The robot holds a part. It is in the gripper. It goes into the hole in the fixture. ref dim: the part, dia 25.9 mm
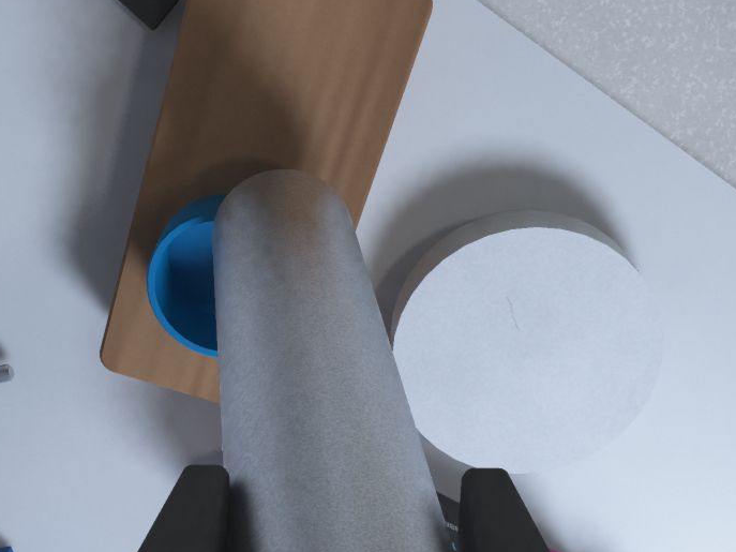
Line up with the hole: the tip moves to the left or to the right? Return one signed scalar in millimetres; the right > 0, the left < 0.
-8.4
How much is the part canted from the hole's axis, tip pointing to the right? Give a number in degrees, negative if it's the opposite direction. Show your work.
Tip at (282, 236)
50 mm back along its center line: (308, 381)
If it were straight, that would be at (263, 345)
The difference has a component of 53.5 px to the right
At about 6.94 px/mm, that's 53.5 / 6.94 = 7.7 mm
Its rear end leans asin(7.7 / 50) = 9° that way, so its tip points to the left
Answer: -9
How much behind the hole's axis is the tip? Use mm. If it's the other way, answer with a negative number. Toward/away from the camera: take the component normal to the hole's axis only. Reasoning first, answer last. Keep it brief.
Tip at (282, 236), hole at (224, 288)
Gap along the axis ≈ 2.4 mm
Pushed straight in, it lands at (283, 232)
Its miss has a component of 68.9 px toward the viewer
Scale that way ≈ 5.03 px/mm
Offset = 68.9 / 5.03 = 13.7 mm
Answer: -13.7
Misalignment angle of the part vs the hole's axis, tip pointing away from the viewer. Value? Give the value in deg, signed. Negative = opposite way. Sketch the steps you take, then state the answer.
Tip at (282, 236)
50 mm back along its center line: (308, 381)
If it were straight, that would be at (263, 345)
The difference has a component of 26.3 px away from the viewer
At about 6.31 px/mm, that's 26.3 / 6.31 = 4.2 mm
Its rear end leans asin(4.2 / 50) = 5° that way, so its tip points toward the viewer
Answer: -5
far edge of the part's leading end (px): (266, 297)
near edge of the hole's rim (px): (239, 223)
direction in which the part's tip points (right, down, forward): [-0.11, -0.55, 0.83]
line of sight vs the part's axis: 25°
